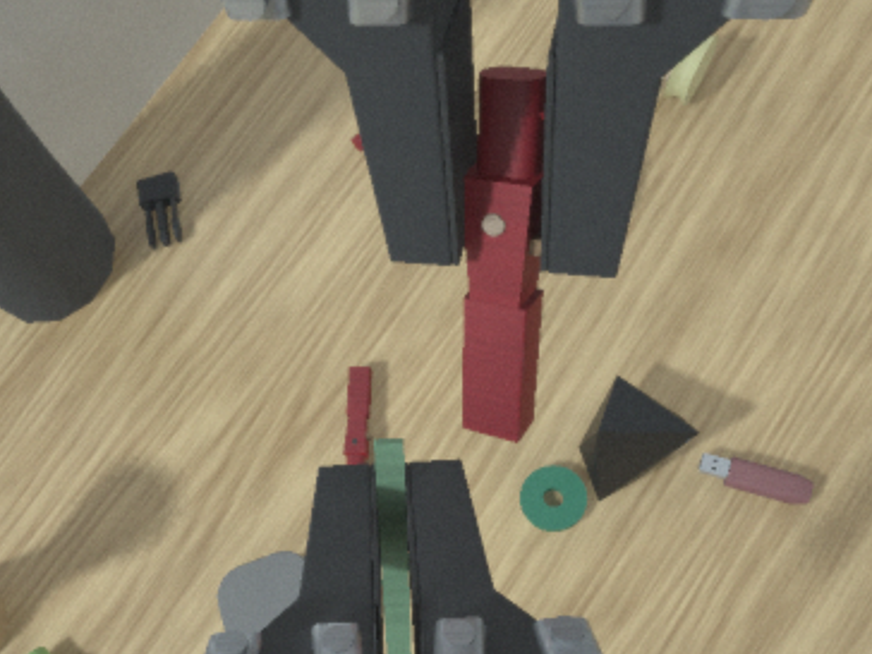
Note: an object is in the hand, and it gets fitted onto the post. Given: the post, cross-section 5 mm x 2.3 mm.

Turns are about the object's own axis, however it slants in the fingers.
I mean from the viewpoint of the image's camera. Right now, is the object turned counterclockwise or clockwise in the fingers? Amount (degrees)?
13 deg clockwise
